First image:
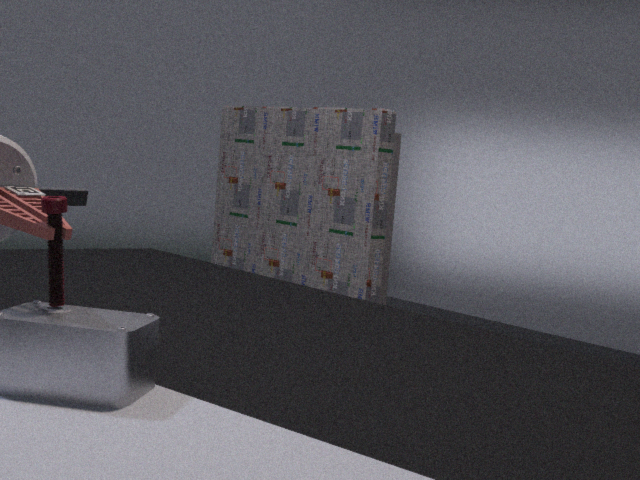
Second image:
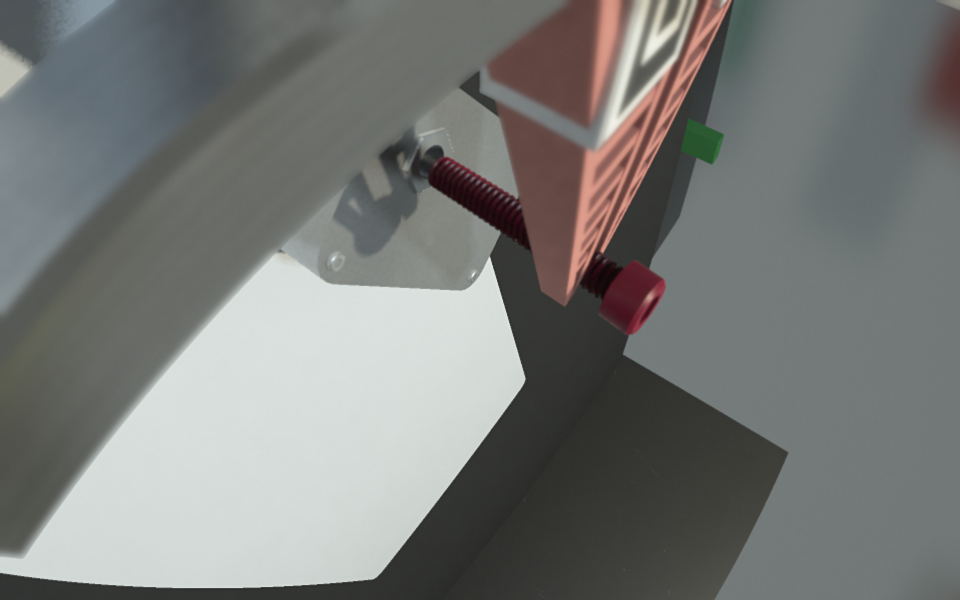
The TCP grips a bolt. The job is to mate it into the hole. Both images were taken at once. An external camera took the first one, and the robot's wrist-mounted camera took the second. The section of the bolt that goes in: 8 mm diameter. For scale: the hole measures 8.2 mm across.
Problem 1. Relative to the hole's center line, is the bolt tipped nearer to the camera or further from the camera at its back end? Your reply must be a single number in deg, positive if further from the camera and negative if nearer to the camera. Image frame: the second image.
-2.2
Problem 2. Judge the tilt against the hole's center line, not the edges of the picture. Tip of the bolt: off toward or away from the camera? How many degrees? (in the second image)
Away, 2.2°
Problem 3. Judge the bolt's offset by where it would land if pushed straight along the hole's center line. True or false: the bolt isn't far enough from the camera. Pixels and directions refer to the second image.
False
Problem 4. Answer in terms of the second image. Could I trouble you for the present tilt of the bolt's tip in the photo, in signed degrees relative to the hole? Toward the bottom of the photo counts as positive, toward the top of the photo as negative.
-5.7°
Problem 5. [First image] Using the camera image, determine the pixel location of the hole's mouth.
[54, 307]
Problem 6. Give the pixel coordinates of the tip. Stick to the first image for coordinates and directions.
[56, 304]
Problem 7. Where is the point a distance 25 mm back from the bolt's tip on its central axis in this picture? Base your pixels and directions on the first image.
[55, 256]
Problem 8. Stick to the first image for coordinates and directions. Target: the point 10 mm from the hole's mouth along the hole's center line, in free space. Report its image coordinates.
[55, 288]
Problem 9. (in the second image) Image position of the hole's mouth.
[431, 162]
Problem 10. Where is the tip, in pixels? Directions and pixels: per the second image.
[439, 171]
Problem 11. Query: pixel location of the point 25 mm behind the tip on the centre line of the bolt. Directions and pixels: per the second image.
[525, 225]
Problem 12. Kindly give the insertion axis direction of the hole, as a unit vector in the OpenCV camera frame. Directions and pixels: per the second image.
[-0.79, -0.47, 0.39]
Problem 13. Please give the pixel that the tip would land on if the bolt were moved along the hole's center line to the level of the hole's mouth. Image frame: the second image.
[433, 168]
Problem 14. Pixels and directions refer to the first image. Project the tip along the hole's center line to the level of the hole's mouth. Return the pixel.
[56, 308]
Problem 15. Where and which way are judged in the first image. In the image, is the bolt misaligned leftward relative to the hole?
No
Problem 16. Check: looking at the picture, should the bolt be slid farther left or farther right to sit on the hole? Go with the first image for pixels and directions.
Farther left
